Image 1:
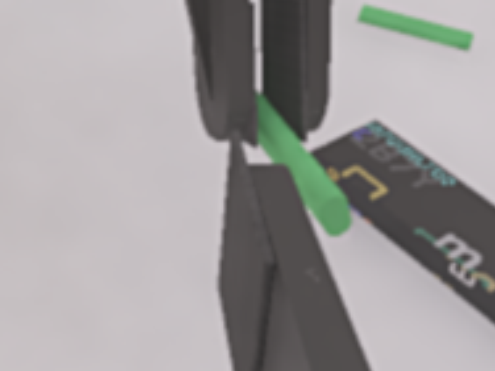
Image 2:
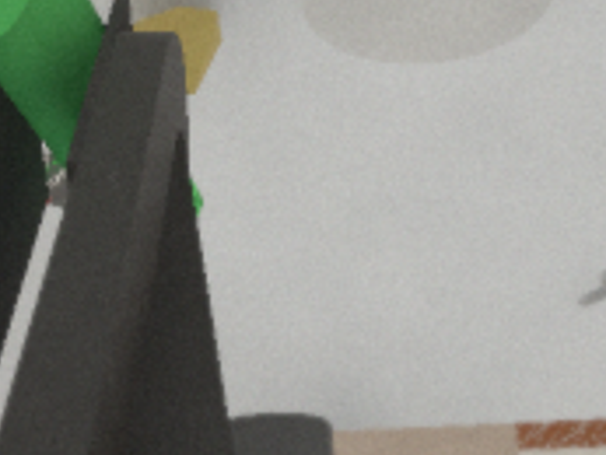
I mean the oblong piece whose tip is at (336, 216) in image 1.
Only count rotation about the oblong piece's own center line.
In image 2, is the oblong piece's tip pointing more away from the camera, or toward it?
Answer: away
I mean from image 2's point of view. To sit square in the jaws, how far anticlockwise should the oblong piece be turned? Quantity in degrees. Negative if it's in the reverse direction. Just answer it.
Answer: +23
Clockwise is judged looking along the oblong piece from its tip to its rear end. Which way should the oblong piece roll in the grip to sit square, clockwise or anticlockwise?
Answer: clockwise
